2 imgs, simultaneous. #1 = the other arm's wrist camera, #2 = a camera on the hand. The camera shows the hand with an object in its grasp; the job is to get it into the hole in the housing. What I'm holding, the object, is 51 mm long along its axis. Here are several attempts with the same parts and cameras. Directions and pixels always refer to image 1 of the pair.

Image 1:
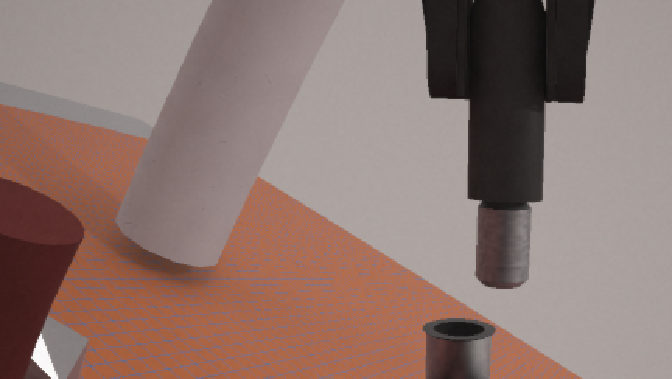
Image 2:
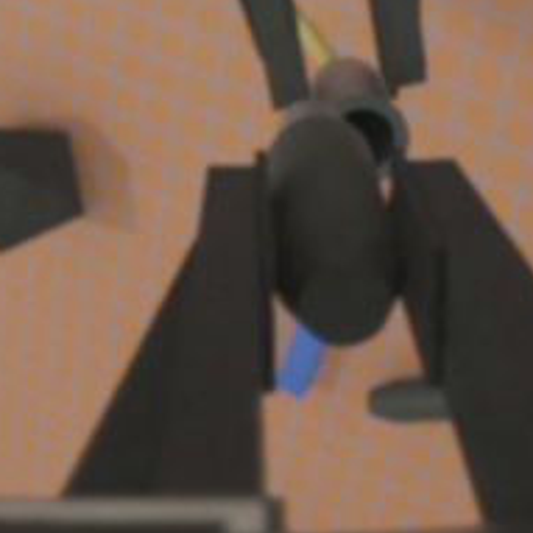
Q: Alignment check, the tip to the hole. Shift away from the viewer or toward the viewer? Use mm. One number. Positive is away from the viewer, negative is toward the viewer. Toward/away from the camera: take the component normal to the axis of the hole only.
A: +4.9

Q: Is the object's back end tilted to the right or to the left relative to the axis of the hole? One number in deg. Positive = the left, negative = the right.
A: 0

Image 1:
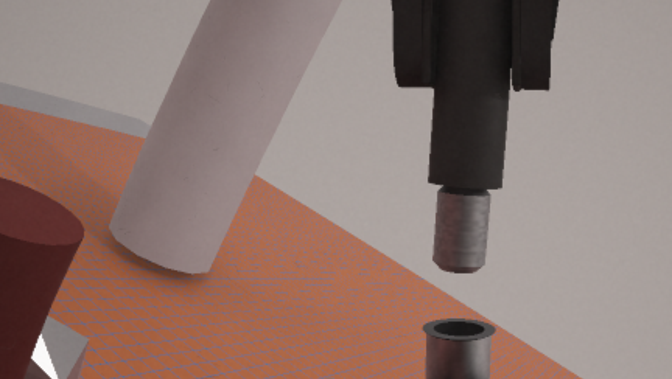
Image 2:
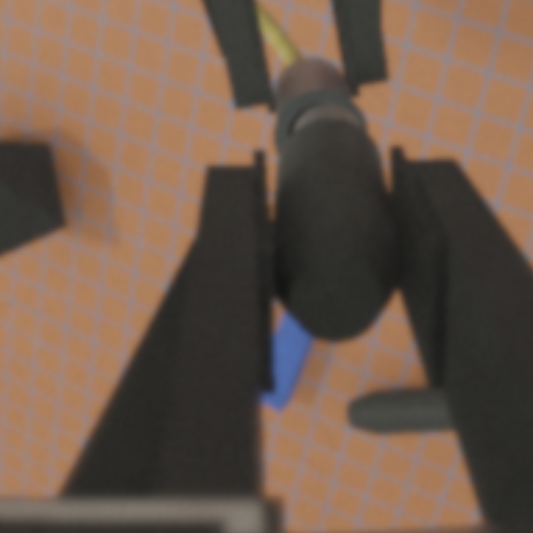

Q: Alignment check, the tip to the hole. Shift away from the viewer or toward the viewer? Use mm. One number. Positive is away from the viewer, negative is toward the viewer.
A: +3.2

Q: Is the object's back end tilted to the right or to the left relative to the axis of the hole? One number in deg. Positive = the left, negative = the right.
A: -3

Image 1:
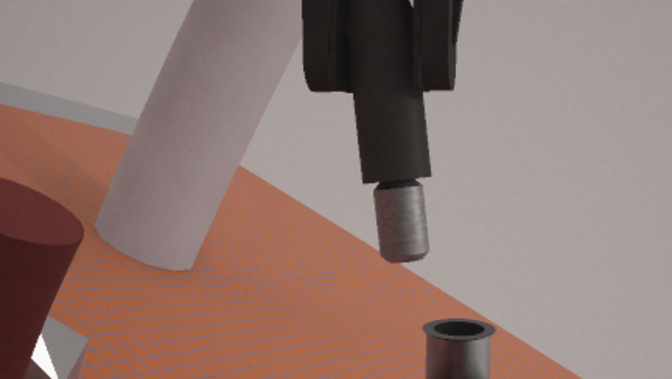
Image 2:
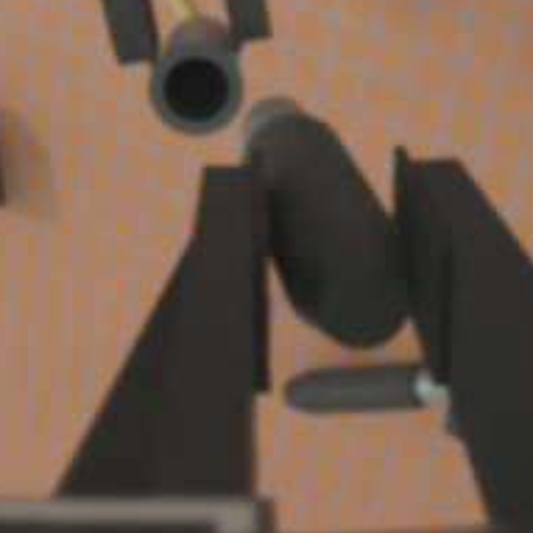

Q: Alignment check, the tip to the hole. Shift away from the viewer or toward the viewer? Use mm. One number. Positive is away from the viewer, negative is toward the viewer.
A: -3.5

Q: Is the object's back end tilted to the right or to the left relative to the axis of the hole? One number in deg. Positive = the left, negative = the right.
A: +7

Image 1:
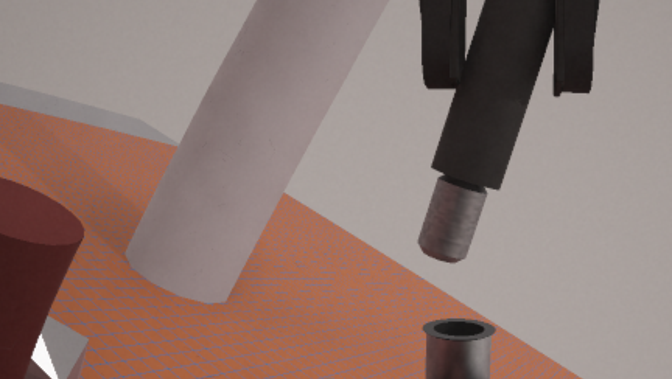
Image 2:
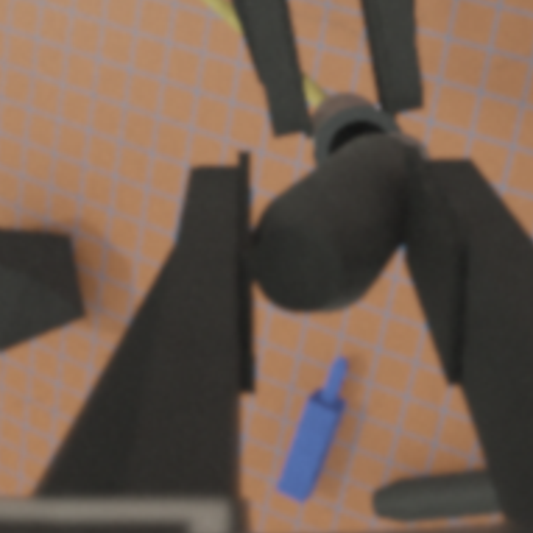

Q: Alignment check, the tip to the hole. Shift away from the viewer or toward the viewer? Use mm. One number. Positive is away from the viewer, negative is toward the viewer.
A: -0.1

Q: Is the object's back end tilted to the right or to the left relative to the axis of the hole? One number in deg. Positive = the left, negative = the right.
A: -17
